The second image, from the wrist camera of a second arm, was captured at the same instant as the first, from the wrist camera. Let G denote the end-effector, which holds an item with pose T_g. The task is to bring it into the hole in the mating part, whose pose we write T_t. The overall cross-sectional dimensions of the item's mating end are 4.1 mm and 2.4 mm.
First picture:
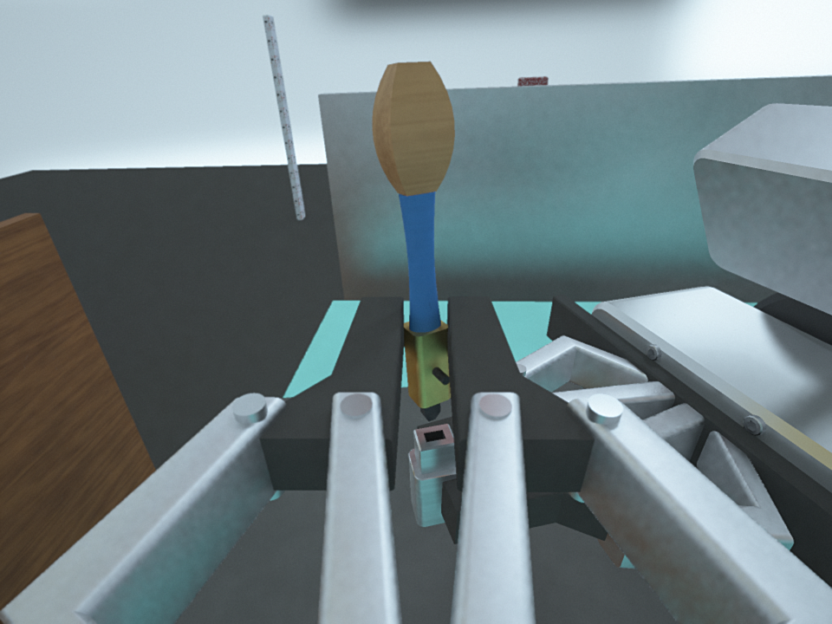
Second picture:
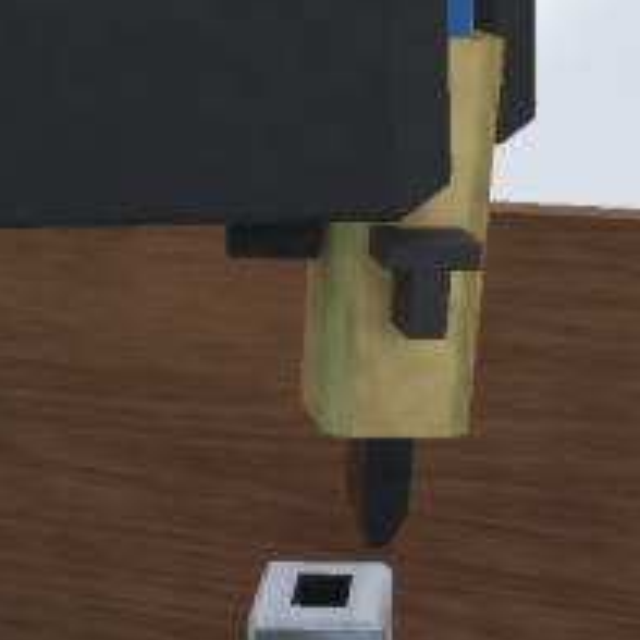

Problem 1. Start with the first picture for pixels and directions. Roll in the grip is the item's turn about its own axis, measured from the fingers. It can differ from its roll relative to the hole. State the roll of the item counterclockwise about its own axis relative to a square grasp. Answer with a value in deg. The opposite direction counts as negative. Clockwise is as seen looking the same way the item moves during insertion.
28.3
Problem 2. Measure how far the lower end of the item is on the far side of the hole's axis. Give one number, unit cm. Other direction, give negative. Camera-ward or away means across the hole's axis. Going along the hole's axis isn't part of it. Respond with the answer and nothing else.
0.26
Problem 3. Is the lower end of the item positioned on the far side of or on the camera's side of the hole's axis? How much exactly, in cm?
0.26 cm to the far side
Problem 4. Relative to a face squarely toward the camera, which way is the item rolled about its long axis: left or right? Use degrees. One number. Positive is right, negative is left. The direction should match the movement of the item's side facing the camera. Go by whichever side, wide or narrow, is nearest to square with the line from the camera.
26.7
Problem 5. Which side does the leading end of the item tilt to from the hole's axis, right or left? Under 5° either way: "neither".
neither
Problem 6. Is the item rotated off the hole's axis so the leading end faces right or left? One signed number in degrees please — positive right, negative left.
1.8
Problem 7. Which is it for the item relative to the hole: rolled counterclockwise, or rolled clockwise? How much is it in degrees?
15.3° counterclockwise
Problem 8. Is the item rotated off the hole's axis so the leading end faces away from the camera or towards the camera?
towards
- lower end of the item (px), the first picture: (431, 419)
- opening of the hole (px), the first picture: (434, 435)
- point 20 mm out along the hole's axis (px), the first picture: (433, 365)
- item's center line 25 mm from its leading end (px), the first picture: (425, 324)
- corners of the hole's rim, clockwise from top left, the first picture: (423, 433), (442, 429), (446, 438), (426, 442)
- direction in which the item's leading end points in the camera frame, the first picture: [0.06, 0.90, 0.43]
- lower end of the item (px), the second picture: (373, 541)
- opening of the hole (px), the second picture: (321, 589)
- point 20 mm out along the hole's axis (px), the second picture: (315, 198)
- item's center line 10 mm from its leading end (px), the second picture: (387, 351)
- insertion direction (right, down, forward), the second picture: [0.01, 0.88, 0.48]
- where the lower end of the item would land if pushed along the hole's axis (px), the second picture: (373, 589)
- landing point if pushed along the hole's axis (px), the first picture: (431, 427)
